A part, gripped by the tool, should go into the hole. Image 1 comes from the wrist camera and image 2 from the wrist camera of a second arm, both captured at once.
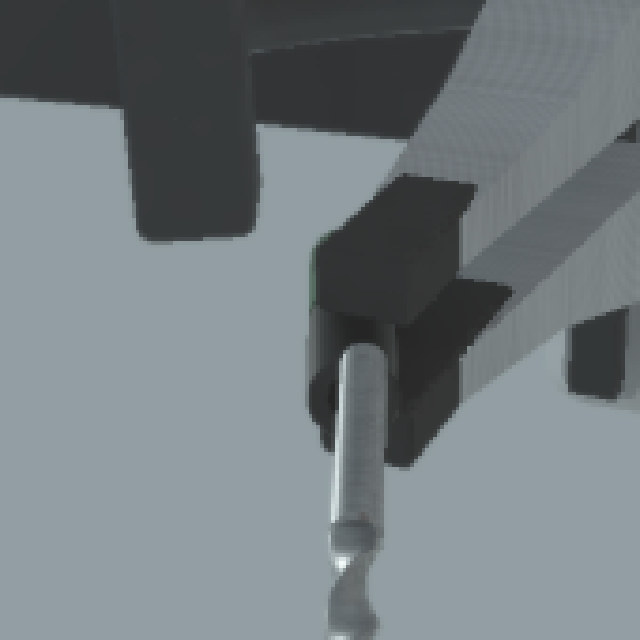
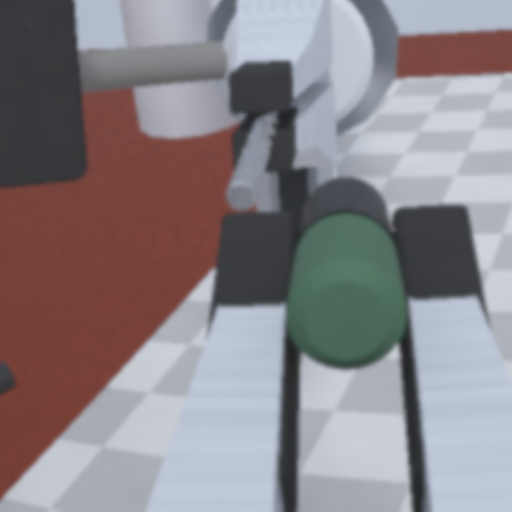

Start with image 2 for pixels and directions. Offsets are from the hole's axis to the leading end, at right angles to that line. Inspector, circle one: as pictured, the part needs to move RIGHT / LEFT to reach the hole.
Right

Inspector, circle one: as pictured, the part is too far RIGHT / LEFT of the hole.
Left

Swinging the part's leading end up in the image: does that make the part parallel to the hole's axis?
yes

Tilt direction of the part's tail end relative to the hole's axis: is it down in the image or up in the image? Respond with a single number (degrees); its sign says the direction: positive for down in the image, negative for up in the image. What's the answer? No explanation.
-2

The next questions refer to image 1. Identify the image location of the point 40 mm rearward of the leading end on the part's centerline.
(353, 600)

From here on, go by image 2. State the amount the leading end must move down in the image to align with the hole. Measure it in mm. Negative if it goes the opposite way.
-1.6

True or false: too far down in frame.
True

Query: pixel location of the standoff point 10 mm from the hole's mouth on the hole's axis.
(345, 199)

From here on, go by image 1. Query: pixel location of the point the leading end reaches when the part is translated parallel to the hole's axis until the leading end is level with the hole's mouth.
(360, 279)

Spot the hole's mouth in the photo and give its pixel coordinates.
(353, 401)

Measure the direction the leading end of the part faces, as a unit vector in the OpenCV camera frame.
[0.02, -0.42, 0.91]

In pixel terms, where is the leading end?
(363, 361)

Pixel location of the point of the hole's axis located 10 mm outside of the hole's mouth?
(355, 447)

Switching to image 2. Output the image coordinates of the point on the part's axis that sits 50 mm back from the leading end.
(263, 130)

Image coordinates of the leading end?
(240, 196)

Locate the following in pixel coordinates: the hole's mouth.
(345, 217)

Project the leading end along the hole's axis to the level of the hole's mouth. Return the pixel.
(225, 229)

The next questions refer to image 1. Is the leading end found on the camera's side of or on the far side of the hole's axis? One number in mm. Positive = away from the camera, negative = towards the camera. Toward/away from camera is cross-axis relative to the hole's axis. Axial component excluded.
-14.7

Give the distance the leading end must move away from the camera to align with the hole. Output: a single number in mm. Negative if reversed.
+14.7
